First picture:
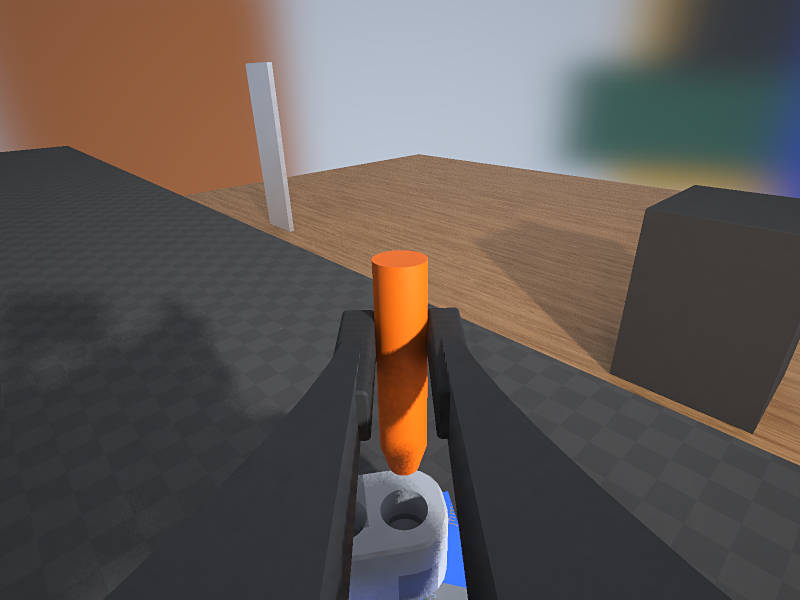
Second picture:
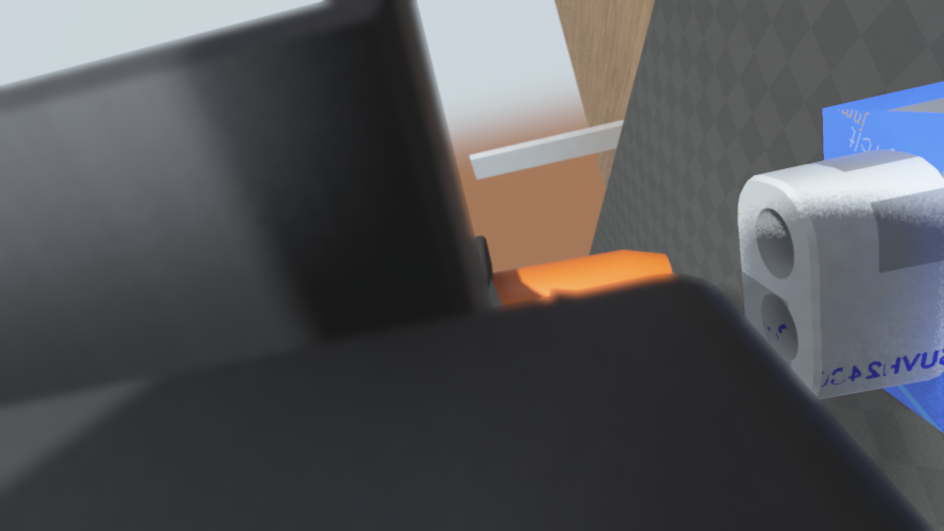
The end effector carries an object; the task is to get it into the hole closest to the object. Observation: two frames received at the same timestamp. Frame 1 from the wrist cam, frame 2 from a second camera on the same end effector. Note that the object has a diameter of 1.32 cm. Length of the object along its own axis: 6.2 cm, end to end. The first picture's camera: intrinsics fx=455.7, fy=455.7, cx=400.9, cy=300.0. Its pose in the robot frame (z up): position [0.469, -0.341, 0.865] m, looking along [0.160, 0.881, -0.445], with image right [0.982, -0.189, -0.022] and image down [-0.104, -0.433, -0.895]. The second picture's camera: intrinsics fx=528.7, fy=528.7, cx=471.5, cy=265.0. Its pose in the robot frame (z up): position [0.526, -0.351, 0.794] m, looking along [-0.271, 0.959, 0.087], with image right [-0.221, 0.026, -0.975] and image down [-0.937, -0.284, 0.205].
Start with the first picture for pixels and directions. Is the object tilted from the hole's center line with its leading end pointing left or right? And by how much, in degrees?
0.3° left
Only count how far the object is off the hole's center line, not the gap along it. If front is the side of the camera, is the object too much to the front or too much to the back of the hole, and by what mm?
Too much to the front, 4 mm.
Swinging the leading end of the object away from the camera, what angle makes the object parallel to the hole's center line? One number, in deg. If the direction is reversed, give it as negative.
3.3
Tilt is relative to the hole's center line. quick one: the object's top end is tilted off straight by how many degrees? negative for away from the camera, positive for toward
-3.3°
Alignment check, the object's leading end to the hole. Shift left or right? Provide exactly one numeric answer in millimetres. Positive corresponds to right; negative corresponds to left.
0
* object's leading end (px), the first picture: [403, 464]
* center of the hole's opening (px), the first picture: [404, 508]
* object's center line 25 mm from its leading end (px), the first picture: [402, 391]
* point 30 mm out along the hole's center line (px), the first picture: [402, 436]
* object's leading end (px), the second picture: [667, 274]
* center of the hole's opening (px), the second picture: [773, 243]
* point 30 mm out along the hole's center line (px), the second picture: [630, 272]
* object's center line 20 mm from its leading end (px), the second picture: [570, 290]
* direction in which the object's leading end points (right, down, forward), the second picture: [0.98, -0.17, -0.14]
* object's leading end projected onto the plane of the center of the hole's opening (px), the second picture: [784, 250]
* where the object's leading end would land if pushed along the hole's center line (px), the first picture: [405, 520]
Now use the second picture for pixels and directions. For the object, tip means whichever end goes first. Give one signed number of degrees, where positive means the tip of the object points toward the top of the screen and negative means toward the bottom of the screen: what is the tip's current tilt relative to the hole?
-2.0
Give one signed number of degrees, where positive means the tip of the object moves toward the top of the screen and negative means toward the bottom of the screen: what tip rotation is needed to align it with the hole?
2.0
